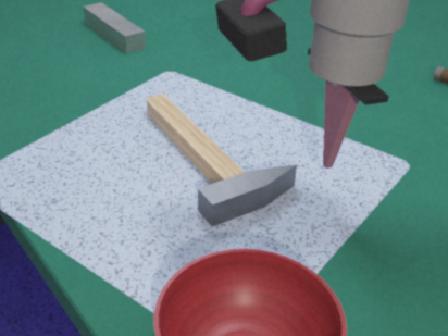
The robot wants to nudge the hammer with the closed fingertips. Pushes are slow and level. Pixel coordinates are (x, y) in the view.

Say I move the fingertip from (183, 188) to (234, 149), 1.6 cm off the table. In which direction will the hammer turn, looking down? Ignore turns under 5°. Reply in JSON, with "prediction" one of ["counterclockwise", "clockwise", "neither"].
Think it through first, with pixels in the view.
In the view, it goes mostly right.
The center of mass is at (236, 187).
The push's line passes above the center of mass.
Pushing right, above the center of mass, turns it clockwise.
Answer: {"prediction": "clockwise"}
